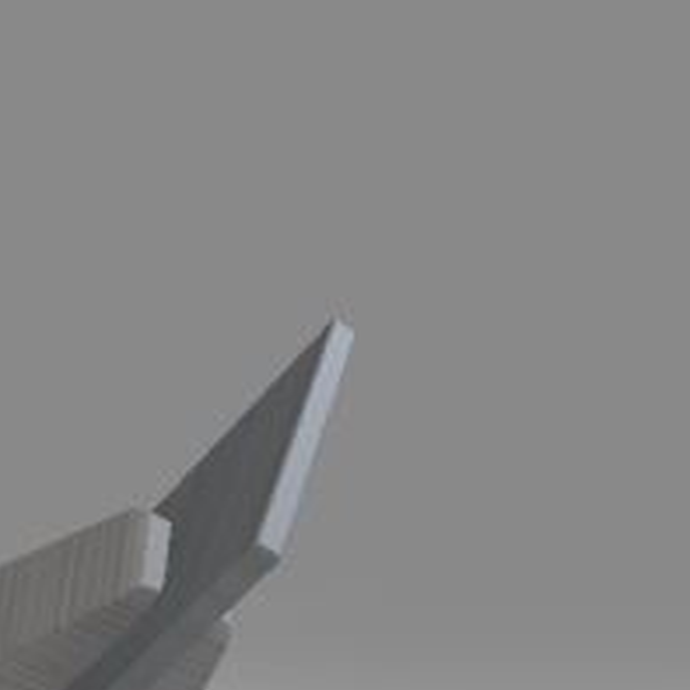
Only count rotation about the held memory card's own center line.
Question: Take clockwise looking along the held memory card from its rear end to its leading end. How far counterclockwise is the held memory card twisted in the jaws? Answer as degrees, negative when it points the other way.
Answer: 13.0
